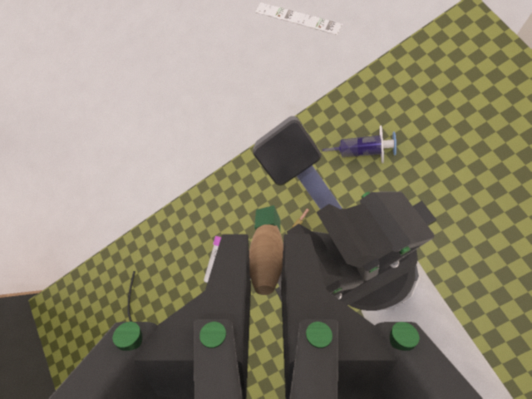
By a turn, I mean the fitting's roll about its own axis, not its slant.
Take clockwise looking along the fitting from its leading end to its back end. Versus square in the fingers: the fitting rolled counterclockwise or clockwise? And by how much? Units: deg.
Clockwise, 20 deg
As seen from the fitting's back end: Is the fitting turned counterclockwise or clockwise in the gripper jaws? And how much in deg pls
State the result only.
Counterclockwise, 20 deg
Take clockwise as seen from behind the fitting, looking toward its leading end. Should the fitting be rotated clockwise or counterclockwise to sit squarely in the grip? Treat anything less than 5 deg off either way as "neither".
Clockwise
